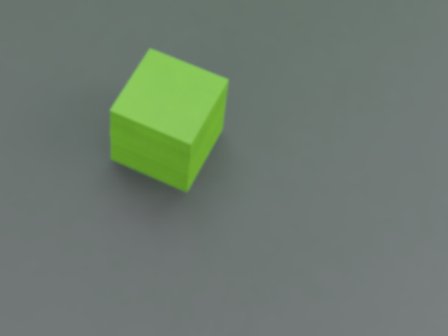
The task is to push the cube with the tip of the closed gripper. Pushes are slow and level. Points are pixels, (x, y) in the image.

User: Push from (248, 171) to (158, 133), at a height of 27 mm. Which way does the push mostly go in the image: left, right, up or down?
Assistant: left

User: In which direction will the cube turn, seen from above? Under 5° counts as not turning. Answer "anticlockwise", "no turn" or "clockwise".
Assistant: clockwise
